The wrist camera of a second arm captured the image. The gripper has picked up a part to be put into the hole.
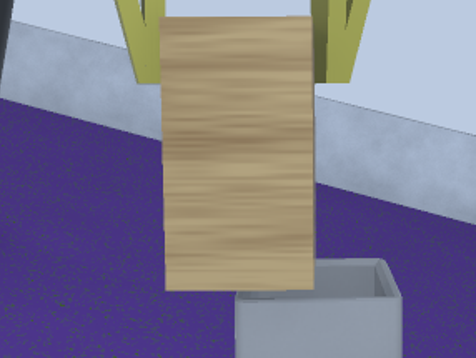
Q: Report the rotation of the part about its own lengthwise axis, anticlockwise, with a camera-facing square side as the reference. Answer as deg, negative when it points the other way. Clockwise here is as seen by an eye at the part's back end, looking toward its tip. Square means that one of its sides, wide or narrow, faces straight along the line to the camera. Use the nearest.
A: -7
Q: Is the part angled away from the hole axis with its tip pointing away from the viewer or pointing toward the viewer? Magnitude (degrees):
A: 0 degrees
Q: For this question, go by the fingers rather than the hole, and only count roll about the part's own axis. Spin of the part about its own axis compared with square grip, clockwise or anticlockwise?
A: clockwise
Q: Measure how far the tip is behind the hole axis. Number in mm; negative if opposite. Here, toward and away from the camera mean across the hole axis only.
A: -7.9
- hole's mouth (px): (317, 276)
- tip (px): (247, 271)
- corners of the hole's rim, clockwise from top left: (258, 261), (374, 260), (387, 294), (248, 296)
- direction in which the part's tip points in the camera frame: [0.00, 1.00, 0.09]
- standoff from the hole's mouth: 3.4 mm
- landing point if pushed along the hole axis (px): (248, 290)
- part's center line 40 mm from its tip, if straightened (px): (244, 30)
